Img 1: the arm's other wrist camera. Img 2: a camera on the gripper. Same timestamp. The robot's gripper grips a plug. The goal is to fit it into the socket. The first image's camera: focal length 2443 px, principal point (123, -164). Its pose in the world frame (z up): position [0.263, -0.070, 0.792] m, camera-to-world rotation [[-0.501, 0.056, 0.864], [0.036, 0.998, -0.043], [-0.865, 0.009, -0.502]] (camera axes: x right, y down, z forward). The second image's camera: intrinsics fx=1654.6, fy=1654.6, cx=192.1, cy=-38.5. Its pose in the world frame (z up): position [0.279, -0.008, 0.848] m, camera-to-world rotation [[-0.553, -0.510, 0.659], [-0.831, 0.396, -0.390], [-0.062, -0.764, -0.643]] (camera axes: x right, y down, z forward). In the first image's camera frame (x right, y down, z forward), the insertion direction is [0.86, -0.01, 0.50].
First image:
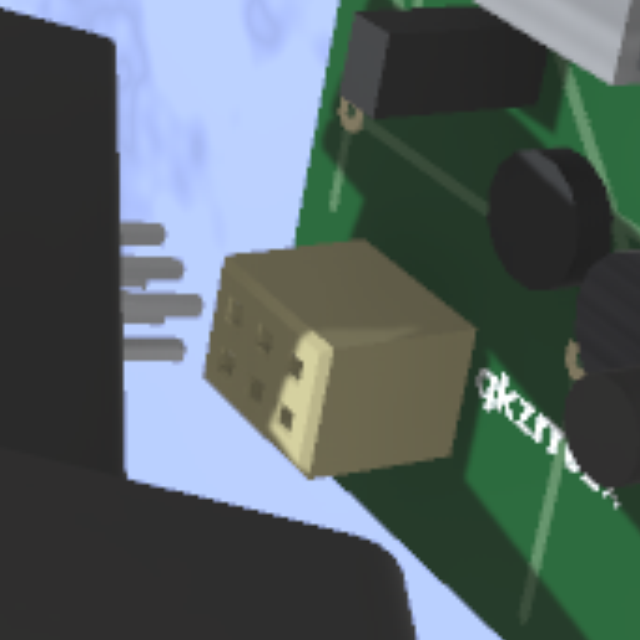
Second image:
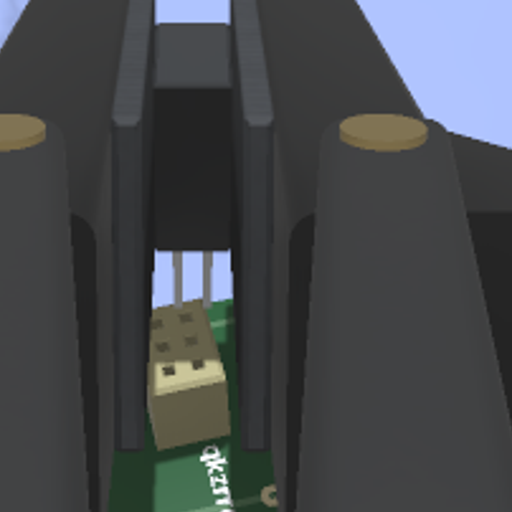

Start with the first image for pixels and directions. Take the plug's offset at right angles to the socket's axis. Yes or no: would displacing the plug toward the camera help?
Yes
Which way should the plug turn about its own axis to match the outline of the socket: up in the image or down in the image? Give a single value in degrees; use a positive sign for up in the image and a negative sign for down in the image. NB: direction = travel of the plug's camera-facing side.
12
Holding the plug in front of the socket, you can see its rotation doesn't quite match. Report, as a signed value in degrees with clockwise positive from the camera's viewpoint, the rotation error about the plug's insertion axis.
+12 degrees
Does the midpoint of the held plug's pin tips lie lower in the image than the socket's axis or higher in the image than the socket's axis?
higher
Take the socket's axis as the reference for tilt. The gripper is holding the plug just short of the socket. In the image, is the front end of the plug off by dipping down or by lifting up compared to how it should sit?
down
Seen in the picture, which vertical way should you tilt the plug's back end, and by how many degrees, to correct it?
Down, 8°
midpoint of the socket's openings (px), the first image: (258, 365)
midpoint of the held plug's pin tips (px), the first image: (171, 291)
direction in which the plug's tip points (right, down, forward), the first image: [0.90, 0.11, 0.42]
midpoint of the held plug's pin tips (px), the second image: (192, 284)
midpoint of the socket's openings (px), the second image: (177, 343)
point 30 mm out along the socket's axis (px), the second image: (149, 96)
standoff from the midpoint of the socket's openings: 3.0 mm
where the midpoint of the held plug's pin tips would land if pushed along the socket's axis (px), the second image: (194, 306)
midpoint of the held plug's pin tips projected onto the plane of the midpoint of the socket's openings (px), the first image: (227, 284)
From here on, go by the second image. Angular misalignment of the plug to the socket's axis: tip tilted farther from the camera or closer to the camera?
closer
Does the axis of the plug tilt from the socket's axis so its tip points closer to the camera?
yes
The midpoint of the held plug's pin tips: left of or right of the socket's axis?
right
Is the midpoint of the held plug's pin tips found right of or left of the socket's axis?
right
